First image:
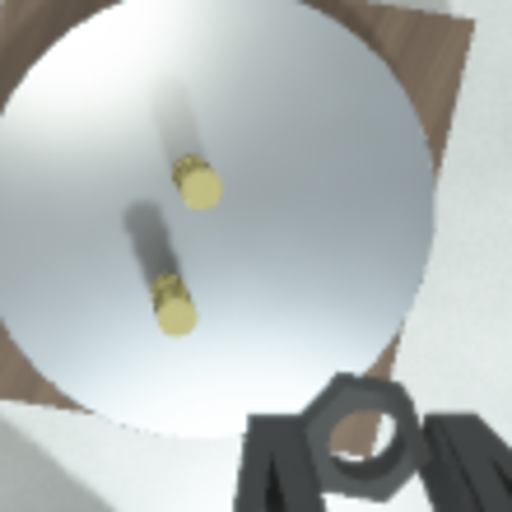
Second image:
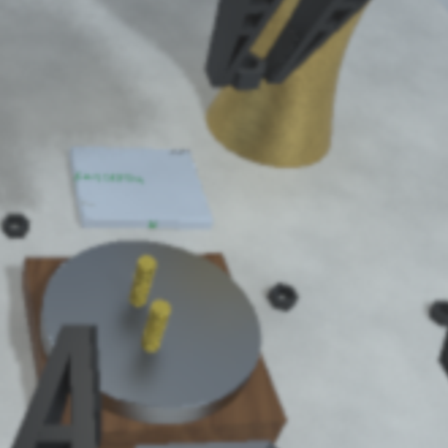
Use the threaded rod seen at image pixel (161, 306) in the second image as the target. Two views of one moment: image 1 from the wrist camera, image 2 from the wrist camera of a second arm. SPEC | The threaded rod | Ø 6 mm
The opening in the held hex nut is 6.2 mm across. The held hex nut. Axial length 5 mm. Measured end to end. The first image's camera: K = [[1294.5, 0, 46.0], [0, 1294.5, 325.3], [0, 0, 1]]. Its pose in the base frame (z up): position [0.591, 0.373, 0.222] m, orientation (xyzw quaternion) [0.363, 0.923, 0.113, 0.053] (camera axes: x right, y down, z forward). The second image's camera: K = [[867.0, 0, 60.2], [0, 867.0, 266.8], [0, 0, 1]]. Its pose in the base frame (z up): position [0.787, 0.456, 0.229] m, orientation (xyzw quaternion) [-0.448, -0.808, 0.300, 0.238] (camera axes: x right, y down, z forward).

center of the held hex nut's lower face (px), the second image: (241, 80)
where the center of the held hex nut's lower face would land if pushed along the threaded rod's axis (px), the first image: (245, 261)
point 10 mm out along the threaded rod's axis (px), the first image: (183, 336)
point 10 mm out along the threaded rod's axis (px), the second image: (168, 283)
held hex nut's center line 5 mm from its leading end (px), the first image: (366, 445)
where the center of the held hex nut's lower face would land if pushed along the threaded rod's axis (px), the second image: (178, 281)
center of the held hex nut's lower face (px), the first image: (357, 427)
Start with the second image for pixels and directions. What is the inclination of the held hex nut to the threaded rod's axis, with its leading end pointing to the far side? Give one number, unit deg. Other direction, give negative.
2
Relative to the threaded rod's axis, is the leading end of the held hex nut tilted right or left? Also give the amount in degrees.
right, 3 degrees
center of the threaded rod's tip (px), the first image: (177, 318)
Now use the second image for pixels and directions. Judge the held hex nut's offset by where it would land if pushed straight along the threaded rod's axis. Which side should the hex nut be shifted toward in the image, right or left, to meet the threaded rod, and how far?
Left, 2.9 mm
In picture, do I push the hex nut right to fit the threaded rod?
No
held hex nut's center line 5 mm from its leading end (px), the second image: (245, 62)
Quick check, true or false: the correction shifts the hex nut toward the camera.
True
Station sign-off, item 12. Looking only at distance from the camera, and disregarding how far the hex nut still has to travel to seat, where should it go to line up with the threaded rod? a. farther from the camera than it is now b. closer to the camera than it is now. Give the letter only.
b
